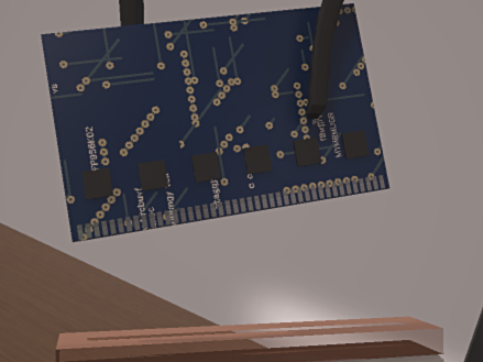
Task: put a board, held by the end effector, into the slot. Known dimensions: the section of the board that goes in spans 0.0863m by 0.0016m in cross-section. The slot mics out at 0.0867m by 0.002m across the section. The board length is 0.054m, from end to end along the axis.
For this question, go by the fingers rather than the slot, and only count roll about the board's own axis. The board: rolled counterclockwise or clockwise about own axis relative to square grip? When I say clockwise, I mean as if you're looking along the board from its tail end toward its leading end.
counterclockwise
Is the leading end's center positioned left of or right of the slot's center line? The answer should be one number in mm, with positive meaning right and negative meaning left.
-4.1
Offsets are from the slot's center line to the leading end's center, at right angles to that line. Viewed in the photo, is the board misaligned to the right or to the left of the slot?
Left
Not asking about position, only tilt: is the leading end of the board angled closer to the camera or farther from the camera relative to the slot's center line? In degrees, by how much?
1° closer
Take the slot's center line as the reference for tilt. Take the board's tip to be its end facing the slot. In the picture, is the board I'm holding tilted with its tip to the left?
No
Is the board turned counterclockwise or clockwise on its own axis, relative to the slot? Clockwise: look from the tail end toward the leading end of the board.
clockwise
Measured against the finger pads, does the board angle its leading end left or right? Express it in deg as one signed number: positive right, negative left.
15
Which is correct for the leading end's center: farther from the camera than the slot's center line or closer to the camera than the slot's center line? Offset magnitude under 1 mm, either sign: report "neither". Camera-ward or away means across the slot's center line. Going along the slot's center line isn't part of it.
closer
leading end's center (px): (239, 214)
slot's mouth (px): (255, 330)
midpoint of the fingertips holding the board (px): (219, 108)
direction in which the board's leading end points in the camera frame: [0.17, 0.98, -0.07]
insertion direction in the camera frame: [0.00, 1.00, -0.04]
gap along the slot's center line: 31.2 mm
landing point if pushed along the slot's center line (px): (239, 333)
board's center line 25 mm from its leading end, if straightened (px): (239, 119)
